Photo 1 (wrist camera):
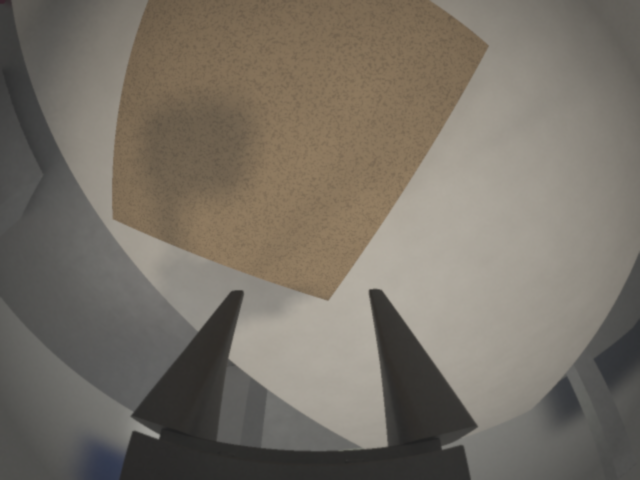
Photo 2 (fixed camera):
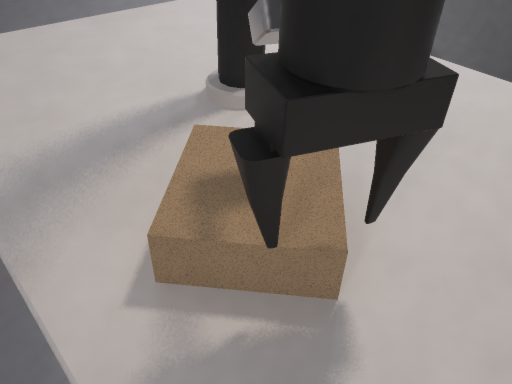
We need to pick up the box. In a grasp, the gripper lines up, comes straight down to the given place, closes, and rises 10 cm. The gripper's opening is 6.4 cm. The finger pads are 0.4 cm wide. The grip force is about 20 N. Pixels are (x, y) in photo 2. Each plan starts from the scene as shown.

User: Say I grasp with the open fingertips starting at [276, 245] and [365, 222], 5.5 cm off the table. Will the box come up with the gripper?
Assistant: No.

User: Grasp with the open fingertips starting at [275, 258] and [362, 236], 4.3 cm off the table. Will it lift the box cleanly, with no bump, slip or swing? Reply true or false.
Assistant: false
